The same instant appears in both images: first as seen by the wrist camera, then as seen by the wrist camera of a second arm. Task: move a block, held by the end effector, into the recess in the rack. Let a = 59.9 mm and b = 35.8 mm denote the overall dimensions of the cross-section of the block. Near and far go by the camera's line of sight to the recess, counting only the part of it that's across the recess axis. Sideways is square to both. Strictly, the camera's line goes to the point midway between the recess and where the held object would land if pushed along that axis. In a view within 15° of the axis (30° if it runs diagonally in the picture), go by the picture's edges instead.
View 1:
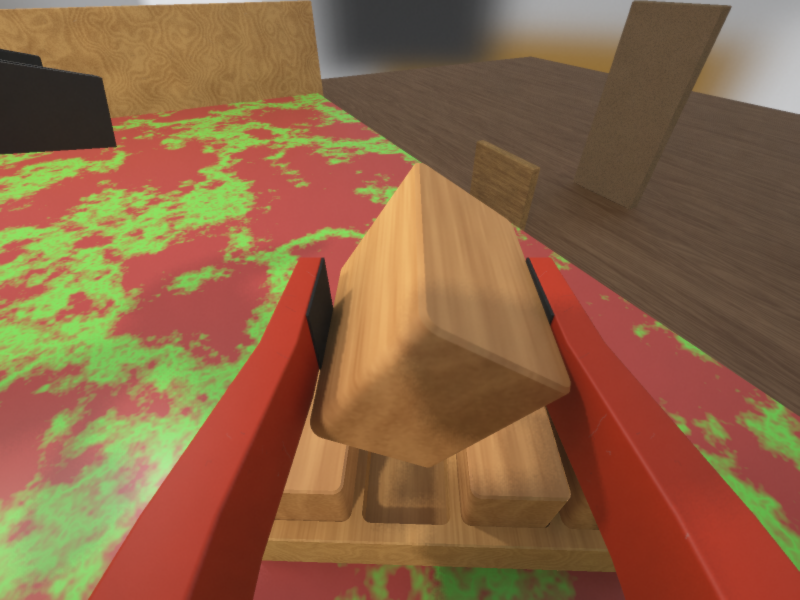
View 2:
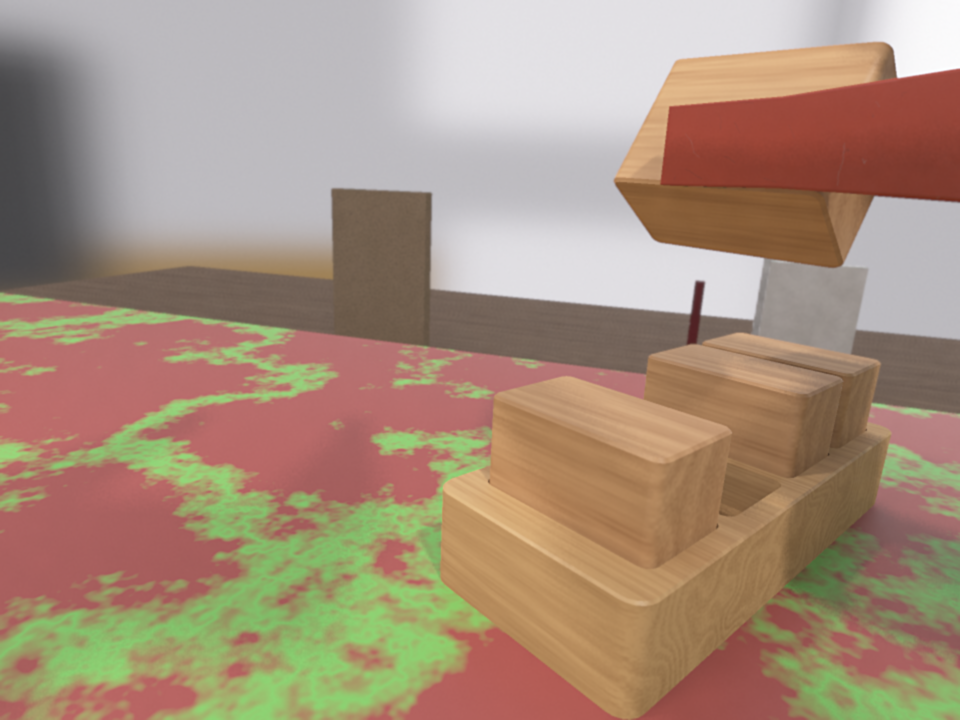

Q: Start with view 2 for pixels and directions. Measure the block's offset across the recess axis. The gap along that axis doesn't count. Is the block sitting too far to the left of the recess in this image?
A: No
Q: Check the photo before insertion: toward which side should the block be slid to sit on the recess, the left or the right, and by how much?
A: The left, 4 mm
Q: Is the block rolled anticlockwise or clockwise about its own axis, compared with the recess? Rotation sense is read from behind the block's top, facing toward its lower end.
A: Anticlockwise
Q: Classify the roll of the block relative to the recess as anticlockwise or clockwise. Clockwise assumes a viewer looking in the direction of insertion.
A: Anticlockwise
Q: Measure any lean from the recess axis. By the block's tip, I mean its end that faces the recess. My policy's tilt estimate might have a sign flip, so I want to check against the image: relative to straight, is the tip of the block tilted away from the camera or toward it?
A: The tip is tilted toward the camera.
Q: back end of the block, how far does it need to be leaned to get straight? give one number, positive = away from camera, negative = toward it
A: -30°
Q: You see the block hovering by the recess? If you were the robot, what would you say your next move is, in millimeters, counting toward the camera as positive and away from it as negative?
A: -12 mm
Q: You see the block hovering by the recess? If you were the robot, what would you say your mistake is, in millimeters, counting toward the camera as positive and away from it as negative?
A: +12 mm
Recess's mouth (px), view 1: (407,451)
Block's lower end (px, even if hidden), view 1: (381,354)
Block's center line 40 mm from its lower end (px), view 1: (470,268)
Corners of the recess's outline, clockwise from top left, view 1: (373,394), (442,396), (451,525), (361,522)
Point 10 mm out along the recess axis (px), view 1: (407,440)
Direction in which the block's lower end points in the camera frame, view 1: [-0.55, 0.59, 0.59]
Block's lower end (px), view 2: (720,223)
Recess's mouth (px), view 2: (671,465)
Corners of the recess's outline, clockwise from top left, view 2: (568,449), (628,426), (785,483), (731,519)
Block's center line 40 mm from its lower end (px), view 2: (777,107)
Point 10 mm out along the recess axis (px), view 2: (675,438)
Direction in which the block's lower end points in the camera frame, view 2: [-0.46, 0.88, -0.12]
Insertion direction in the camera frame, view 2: [-0.04, 0.96, 0.27]
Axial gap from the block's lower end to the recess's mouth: 82 mm
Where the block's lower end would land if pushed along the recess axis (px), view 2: (683,482)
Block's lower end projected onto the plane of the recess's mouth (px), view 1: (388,470)
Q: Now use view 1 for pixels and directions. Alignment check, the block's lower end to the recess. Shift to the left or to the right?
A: Right
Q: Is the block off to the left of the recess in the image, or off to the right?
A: It's off to the left.
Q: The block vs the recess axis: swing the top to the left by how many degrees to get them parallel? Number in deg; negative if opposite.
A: 33
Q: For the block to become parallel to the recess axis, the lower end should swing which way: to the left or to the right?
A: Right
